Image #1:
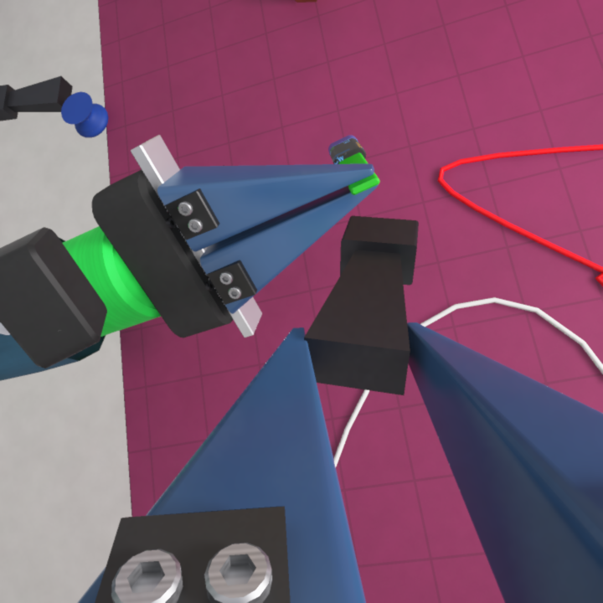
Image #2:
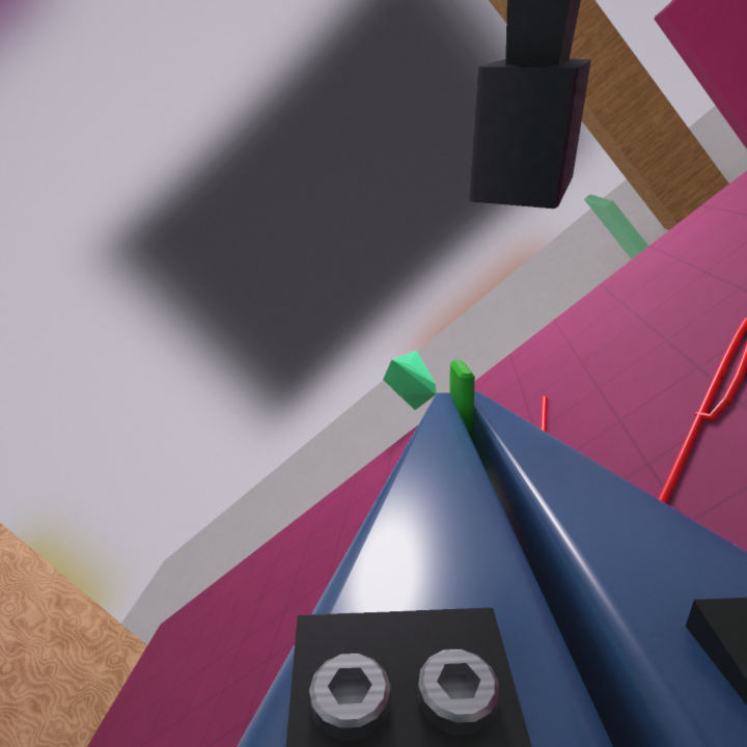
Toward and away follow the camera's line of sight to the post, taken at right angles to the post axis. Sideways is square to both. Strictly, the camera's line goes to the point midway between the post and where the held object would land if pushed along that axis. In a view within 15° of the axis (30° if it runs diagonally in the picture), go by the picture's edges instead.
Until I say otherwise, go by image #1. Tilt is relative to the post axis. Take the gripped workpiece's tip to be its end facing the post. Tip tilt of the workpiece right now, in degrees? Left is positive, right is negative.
-15°
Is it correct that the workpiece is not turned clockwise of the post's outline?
No
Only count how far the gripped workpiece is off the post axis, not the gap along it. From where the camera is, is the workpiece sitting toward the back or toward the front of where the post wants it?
back
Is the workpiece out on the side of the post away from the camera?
Yes
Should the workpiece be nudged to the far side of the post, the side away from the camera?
No
